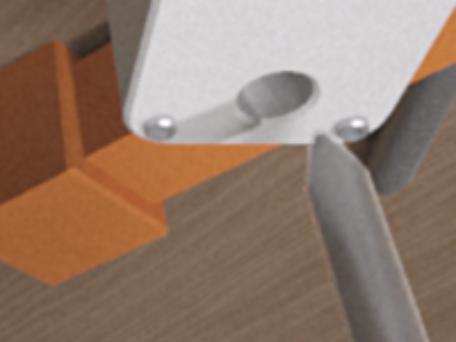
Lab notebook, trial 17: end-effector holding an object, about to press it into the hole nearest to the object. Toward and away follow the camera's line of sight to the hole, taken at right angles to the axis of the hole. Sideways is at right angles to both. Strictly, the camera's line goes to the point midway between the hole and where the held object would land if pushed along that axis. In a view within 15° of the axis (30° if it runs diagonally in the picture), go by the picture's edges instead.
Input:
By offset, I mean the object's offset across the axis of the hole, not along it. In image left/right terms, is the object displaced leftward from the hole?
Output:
No
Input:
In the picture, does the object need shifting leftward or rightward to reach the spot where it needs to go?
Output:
It needs shifting leftward.
